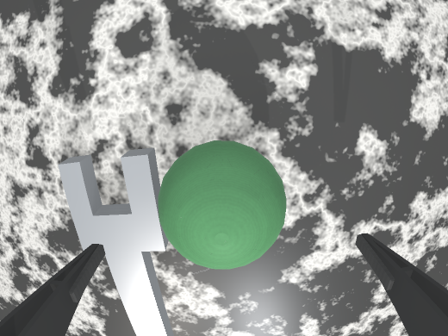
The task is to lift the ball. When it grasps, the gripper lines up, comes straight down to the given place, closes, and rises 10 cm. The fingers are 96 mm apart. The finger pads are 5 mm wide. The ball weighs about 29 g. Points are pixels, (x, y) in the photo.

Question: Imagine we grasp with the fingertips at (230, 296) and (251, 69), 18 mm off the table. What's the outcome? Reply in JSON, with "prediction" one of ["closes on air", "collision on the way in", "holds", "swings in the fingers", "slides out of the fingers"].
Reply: {"prediction": "holds"}
